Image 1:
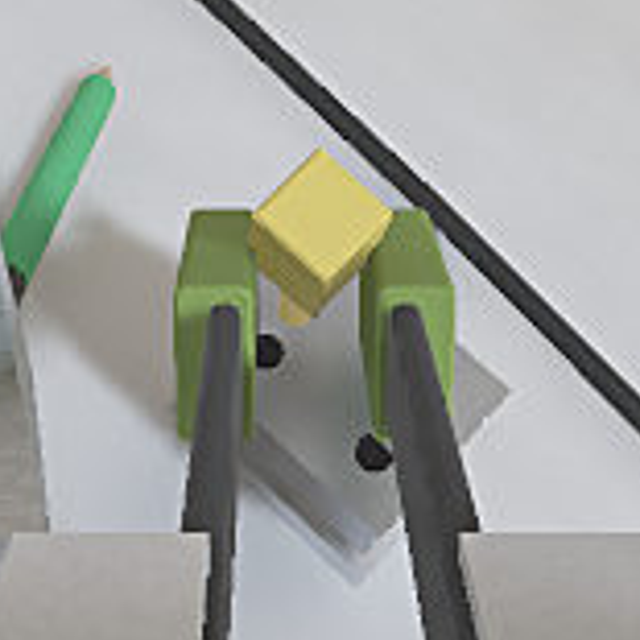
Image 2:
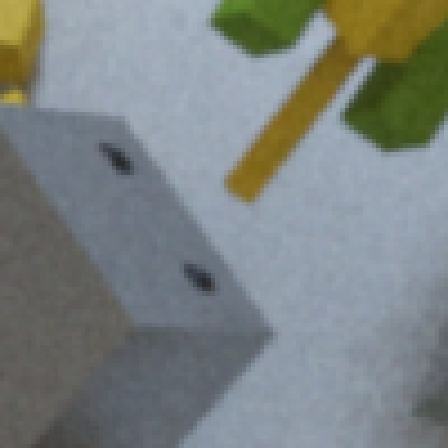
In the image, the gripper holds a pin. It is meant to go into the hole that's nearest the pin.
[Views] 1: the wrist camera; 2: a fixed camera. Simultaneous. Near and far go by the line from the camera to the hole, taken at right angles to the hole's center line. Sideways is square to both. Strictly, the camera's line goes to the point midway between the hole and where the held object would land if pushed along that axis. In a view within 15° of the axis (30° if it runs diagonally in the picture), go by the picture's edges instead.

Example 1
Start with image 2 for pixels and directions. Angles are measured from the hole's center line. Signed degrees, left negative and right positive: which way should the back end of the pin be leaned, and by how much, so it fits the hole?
+3°
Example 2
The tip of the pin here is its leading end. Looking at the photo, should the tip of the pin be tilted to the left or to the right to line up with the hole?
To the left.
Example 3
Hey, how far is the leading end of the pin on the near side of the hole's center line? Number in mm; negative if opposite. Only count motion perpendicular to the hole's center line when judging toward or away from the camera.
3.6
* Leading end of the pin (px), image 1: x=295, y=309
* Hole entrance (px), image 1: x=265, y=352
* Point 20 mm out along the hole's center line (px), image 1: x=264, y=319
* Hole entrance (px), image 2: x=199, y=278
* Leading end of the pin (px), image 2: x=239, y=190
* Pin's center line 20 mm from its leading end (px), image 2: x=327, y=75
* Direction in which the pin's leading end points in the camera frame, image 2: [-0.55, 0.74, 0.39]
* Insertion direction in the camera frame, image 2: [-0.59, 0.70, 0.40]
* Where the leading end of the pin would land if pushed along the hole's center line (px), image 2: x=171, y=270
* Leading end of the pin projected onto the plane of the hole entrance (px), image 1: x=293, y=333
